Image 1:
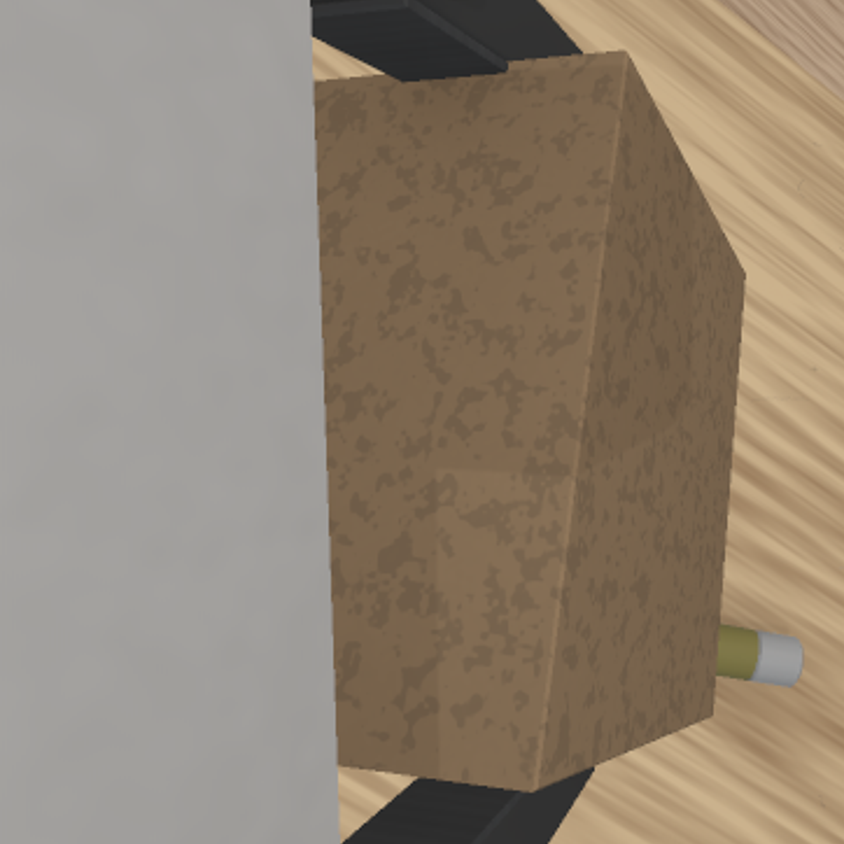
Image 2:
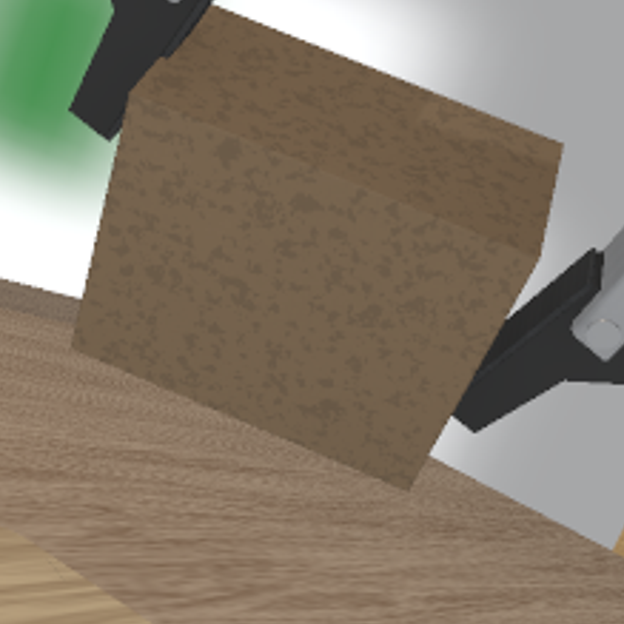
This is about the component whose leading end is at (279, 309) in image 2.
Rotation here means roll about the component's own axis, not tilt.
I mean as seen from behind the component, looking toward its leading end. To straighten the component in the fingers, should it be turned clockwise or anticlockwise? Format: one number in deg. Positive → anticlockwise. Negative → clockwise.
19
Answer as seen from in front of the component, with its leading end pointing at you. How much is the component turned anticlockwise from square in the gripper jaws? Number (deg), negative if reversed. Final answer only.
19
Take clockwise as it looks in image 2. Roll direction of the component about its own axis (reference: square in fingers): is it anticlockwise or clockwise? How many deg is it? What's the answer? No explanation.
Anticlockwise, 19°
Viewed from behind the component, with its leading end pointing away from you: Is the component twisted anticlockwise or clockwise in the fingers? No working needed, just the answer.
Clockwise
